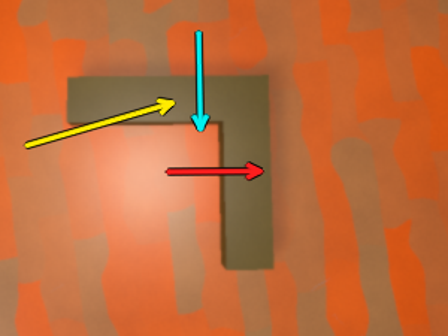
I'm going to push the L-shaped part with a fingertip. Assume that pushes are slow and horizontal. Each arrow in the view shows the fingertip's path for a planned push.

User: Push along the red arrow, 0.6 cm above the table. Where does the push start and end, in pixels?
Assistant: From (168, 171) to (260, 171)

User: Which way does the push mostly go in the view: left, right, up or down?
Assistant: right

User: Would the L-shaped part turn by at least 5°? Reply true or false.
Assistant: true
